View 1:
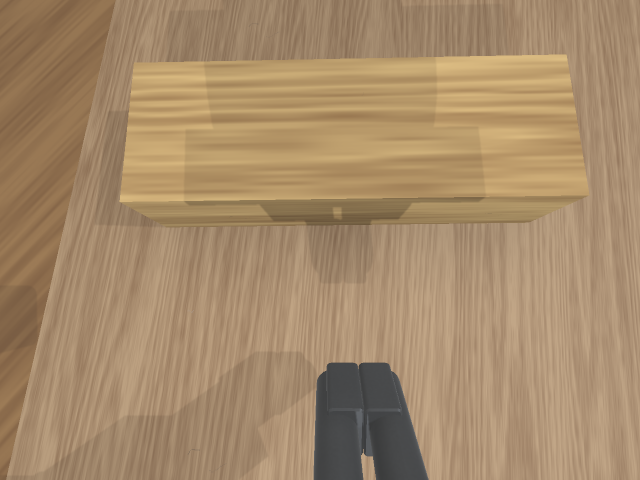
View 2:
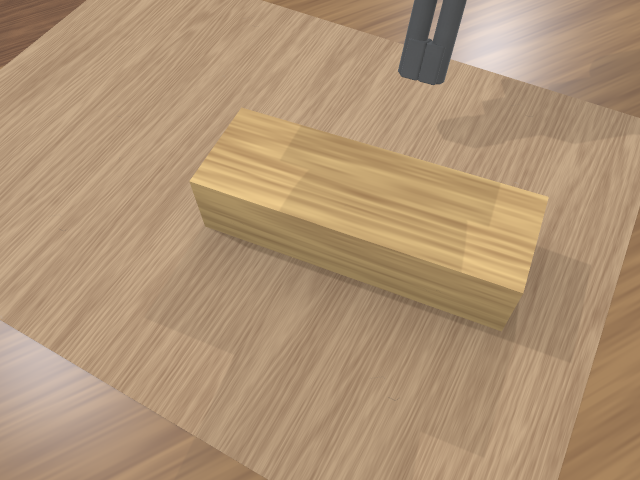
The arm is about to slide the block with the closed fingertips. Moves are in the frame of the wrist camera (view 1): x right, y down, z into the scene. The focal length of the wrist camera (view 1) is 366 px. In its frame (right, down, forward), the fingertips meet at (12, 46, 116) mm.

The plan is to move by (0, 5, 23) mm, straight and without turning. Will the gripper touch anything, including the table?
No.
